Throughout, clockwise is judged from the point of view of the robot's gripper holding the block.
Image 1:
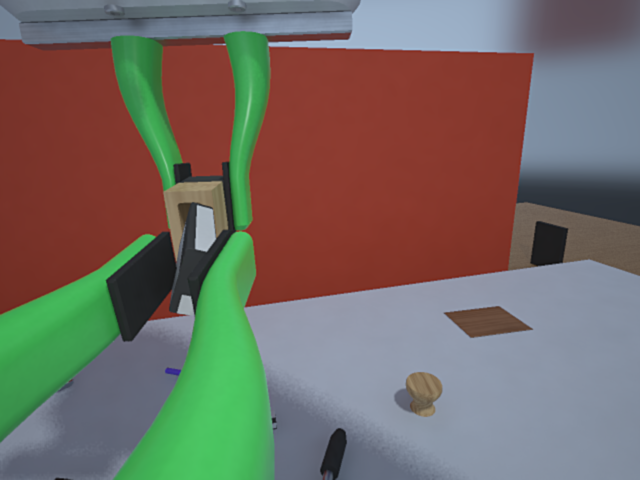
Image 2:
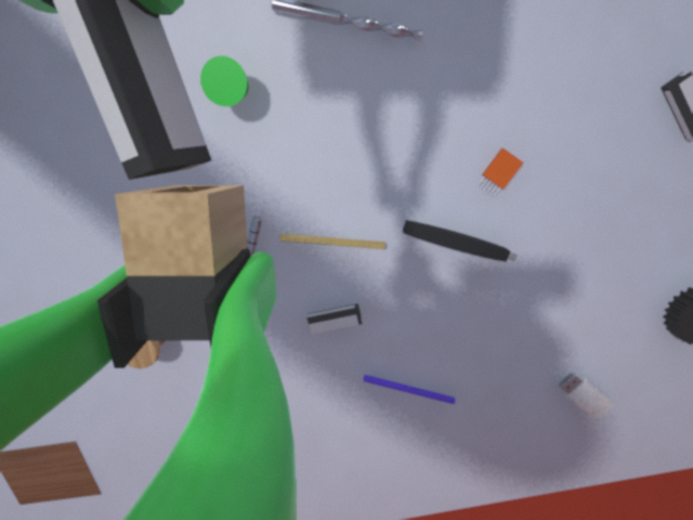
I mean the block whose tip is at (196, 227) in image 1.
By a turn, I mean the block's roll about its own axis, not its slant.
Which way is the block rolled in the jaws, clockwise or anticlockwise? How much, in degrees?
clockwise, 22.6°

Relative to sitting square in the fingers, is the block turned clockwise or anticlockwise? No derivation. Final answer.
clockwise
